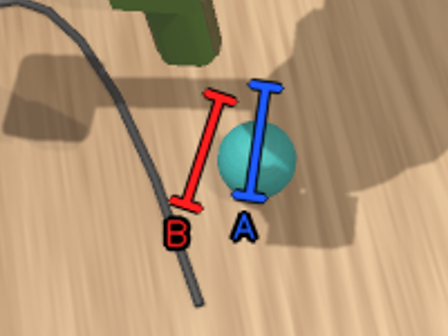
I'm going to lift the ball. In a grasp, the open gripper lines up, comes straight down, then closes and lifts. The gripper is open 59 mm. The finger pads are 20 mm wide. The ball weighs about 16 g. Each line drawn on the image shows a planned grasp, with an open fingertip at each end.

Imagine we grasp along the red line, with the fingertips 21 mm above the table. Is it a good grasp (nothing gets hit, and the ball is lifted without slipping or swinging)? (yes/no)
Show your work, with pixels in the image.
Open fingertips: [185, 204] and [220, 97]
Way in: clear.
The fingers overlap it by 7 mm from their tips.
They only catch its edge, so the first finger pushes it aside.
Answer: no
